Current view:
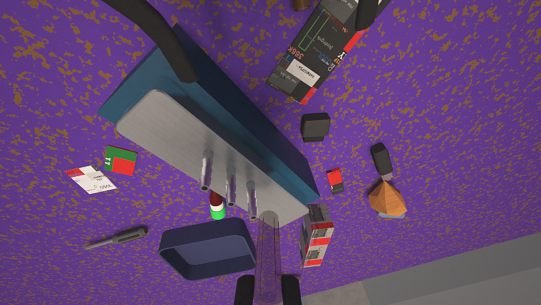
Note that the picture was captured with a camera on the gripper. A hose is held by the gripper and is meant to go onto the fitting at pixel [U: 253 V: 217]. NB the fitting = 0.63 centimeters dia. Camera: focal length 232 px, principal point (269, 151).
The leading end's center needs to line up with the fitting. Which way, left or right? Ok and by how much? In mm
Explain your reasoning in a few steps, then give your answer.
Leading end at (268, 218), fitting at (253, 217)
Gap along the axis ≈ 3.7 mm
Pushed straight on, it lands at (268, 213)
Its miss has a component of 15.1 px right
Scale that way ≈ 1.63 px/mm
Offset = 15.1 / 1.63 = 9.3 mm
=> 9.3 mm left

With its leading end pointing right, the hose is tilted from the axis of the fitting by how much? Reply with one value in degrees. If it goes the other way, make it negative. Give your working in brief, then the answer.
Leading end at (268, 218)
30 mm back along its center line: (268, 258)
If it were straight, that would be at (276, 270)
The difference has a component of 6.6 px left
At about 2.03 px/mm, that's 6.6 / 2.03 = 3.3 mm
Its tail end leans asin(3.3 / 30) = 6° that way, so its leading end points right
=> 6

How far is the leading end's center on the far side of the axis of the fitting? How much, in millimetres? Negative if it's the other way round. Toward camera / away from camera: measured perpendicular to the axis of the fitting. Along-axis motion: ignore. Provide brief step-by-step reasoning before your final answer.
Leading end at (268, 218), fitting at (253, 217)
Gap along the axis ≈ 3.7 mm
Pushed straight on, it lands at (268, 213)
Its miss has a component of 2.4 px to the near side
Scale that way ≈ 0.93 px/mm
Offset = 2.4 / 0.93 = 2.6 mm
=> -2.6

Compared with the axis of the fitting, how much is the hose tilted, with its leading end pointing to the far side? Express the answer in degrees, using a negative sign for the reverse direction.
20
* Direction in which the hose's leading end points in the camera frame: [0.00, -0.36, 0.93]
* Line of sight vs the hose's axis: 37°
